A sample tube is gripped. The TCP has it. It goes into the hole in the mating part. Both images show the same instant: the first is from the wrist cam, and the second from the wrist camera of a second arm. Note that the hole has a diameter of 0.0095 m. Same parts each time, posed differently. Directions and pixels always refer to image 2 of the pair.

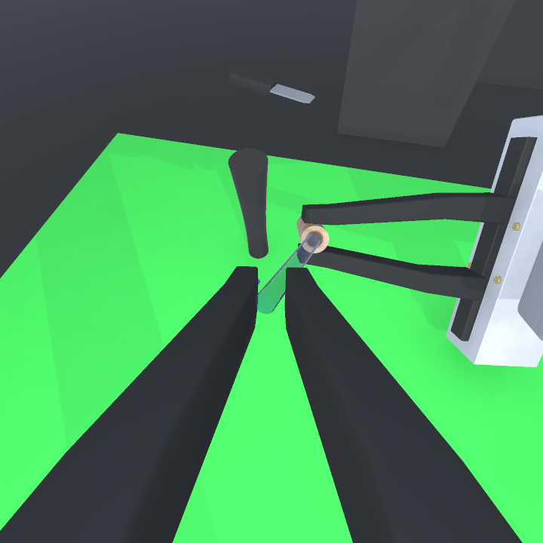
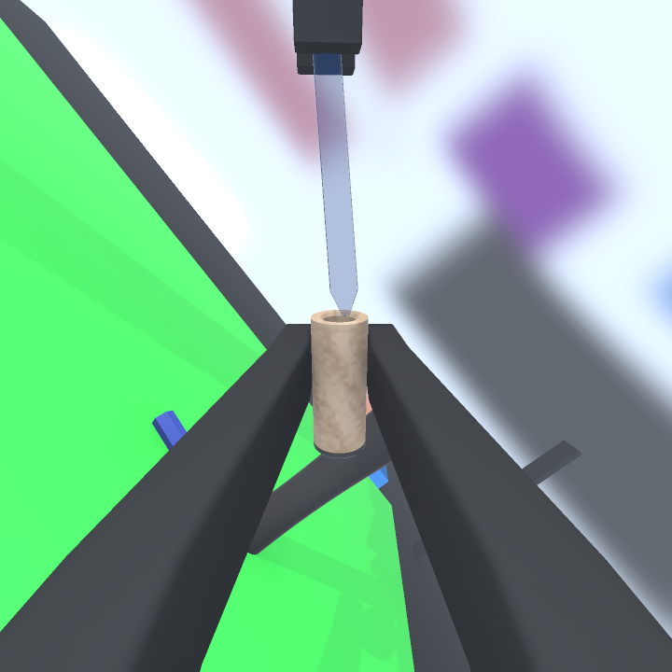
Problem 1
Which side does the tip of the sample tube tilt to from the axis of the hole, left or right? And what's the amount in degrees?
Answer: right, 4°
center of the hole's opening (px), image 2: (339, 316)
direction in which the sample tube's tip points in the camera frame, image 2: [0.07, 1.00, 0.01]

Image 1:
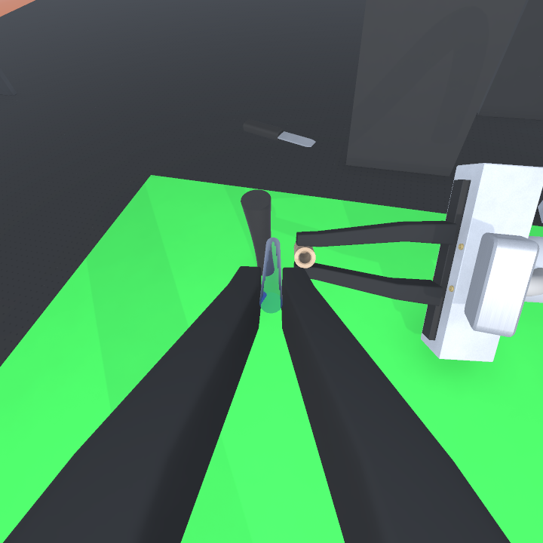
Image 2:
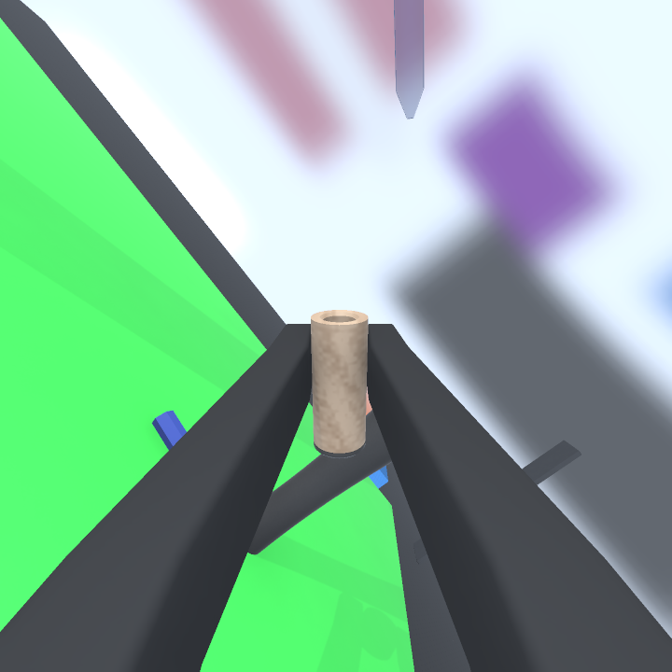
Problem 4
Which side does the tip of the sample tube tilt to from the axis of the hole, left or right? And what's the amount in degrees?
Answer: right, 4°
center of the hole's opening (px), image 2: (339, 316)
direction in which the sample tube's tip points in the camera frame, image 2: [0.08, 0.93, 0.37]

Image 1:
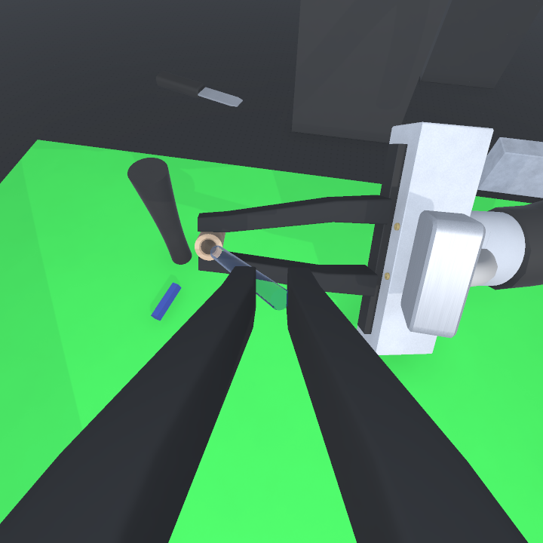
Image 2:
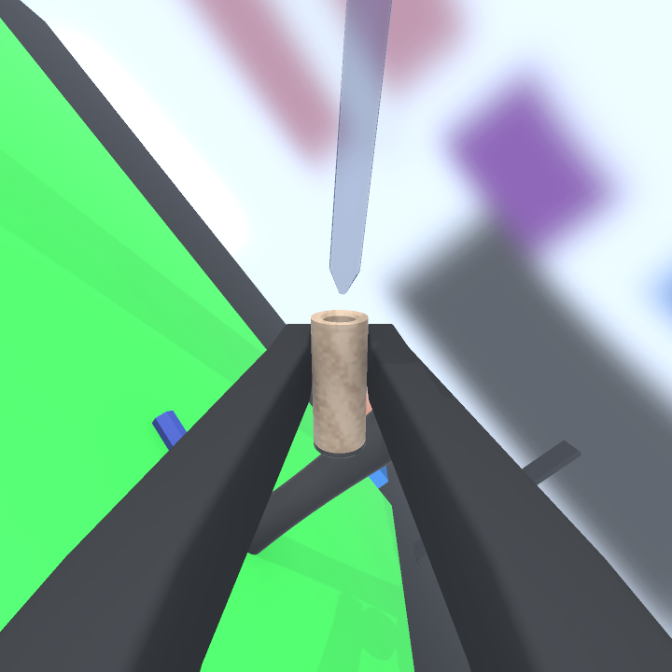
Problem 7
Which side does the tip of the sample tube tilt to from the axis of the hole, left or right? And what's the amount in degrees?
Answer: left, 4°
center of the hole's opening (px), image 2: (339, 316)
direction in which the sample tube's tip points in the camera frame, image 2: [-0.08, 0.78, 0.63]

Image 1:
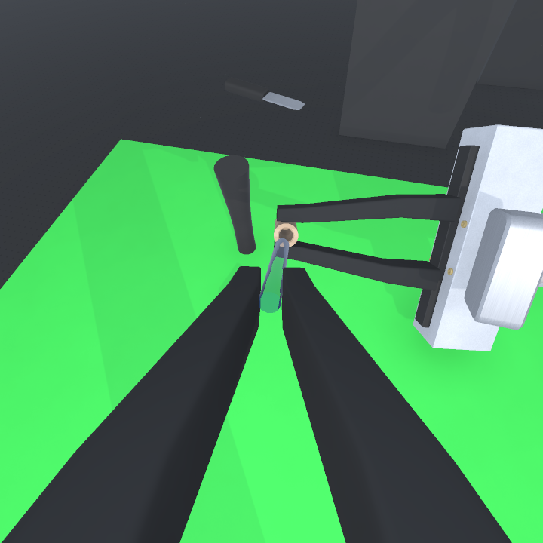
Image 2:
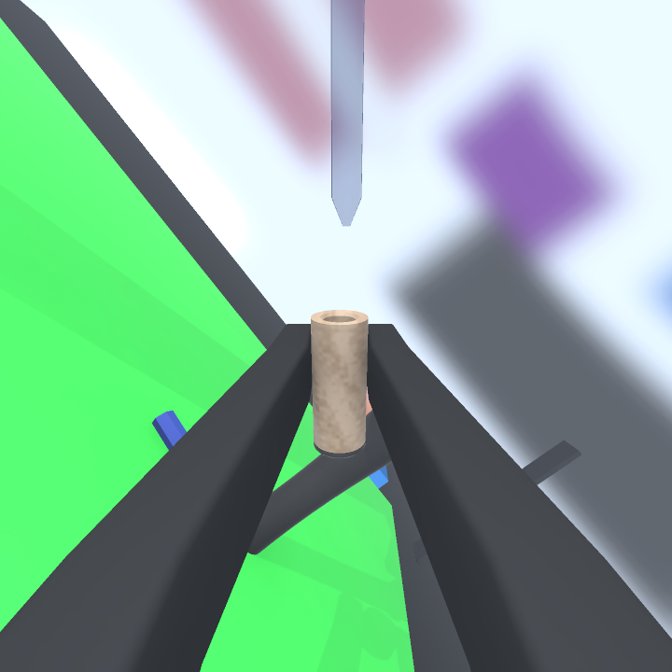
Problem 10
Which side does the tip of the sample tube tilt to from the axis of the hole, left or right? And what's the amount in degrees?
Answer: 0°
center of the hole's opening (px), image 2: (339, 316)
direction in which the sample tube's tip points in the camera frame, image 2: [0.00, 0.96, 0.27]

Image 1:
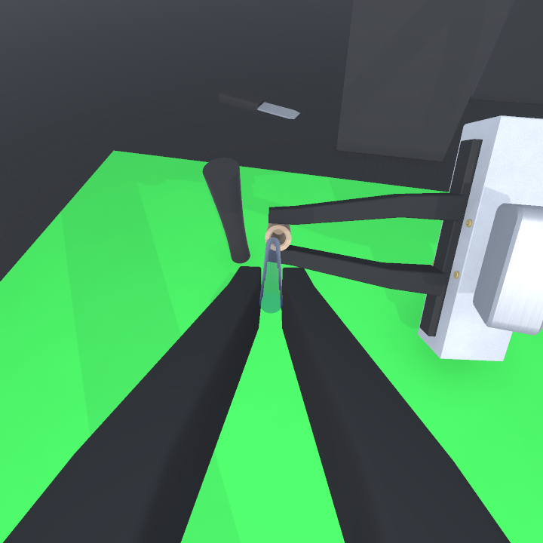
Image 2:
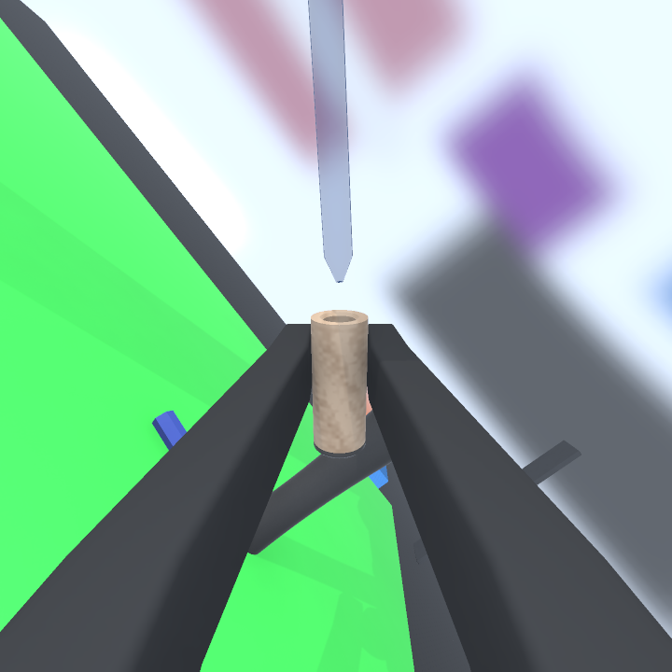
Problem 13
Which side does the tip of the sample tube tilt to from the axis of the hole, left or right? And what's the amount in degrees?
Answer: right, 3°
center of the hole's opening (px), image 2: (339, 316)
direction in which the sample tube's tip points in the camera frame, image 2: [0.05, 0.94, 0.34]
